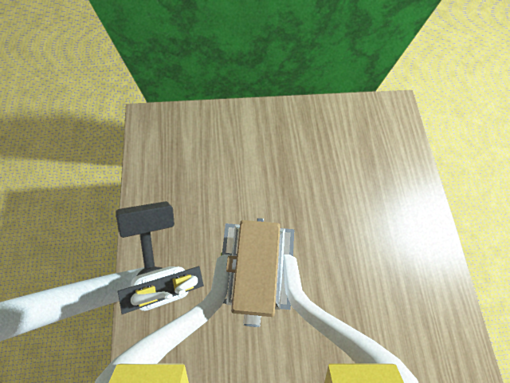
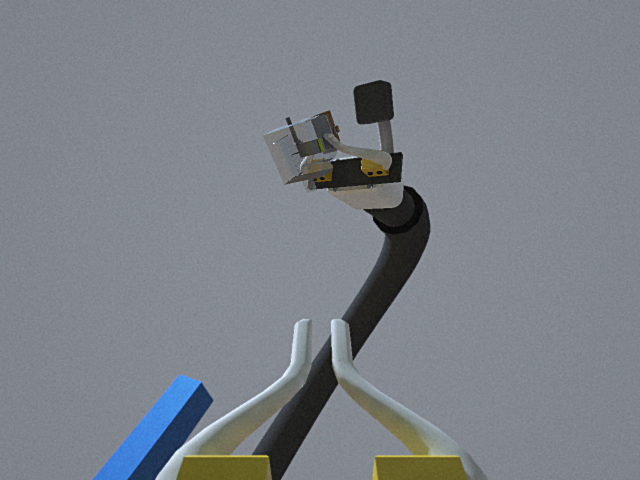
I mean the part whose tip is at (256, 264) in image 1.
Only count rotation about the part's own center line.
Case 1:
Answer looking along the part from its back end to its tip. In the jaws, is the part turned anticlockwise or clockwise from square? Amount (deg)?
5° clockwise

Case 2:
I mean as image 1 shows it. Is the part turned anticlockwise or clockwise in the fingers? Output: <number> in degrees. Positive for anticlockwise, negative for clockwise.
-5

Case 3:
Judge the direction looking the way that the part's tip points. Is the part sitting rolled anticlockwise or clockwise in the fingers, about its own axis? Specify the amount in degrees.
5° clockwise
